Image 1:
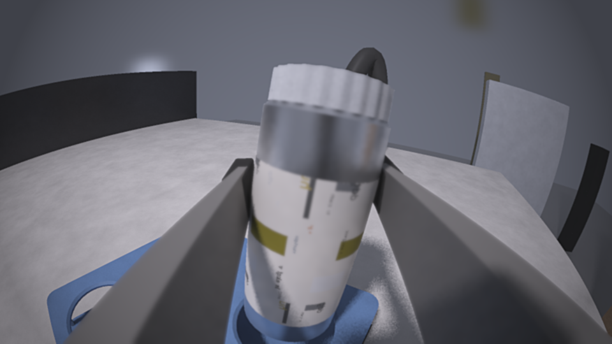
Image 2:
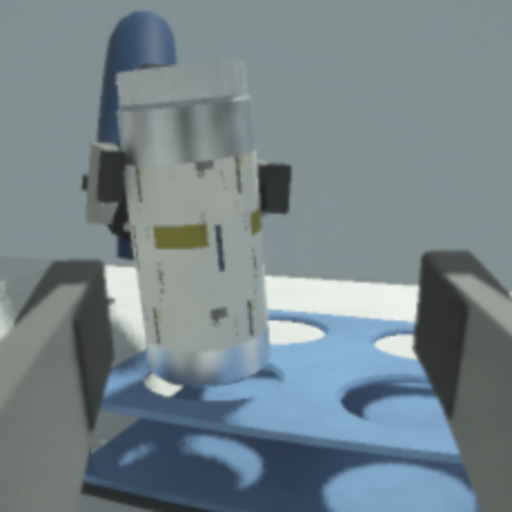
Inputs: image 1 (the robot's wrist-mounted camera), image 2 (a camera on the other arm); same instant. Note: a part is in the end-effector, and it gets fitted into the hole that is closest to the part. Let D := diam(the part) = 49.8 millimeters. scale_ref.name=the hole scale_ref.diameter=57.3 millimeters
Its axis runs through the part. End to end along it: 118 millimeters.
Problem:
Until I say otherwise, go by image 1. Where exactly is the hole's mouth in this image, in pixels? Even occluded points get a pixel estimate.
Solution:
(285, 320)
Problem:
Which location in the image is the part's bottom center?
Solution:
(288, 308)
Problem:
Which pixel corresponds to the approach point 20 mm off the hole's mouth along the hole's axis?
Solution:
(285, 301)
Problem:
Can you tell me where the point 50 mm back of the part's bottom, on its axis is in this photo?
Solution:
(303, 237)
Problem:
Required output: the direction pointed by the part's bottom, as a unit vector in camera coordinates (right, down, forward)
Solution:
[-0.17, 0.96, 0.24]
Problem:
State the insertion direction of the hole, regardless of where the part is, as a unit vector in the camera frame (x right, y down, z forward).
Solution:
[-0.06, 0.94, 0.34]
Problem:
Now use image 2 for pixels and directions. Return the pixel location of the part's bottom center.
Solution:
(210, 362)
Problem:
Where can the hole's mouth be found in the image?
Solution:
(212, 375)
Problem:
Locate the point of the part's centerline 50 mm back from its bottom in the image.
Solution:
(197, 244)
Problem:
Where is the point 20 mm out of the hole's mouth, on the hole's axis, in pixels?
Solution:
(212, 329)
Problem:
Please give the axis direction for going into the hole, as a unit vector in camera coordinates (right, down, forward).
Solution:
[-0.01, 0.98, 0.20]
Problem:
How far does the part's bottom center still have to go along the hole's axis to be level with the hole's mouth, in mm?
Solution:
7.0 mm
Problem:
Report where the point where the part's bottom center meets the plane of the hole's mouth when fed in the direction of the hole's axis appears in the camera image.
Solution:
(210, 378)
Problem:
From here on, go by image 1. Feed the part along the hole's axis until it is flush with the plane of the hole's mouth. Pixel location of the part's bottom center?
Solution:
(288, 314)
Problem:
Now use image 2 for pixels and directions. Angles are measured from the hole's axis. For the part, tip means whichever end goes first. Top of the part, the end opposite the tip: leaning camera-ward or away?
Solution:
Camera-ward
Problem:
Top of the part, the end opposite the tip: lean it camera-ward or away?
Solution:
Away
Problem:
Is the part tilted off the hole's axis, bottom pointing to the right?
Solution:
Yes
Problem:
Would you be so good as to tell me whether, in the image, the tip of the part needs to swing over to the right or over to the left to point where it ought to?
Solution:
It needs to swing 6° over to the left.
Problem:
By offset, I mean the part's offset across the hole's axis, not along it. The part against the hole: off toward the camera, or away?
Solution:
toward the camera
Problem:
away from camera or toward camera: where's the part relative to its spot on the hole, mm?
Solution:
toward camera, 4.7 mm
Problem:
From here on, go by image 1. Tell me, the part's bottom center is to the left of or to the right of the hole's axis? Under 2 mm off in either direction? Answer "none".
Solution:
none
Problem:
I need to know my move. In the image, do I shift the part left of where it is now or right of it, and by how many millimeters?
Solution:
Left of it, 1.5 mm
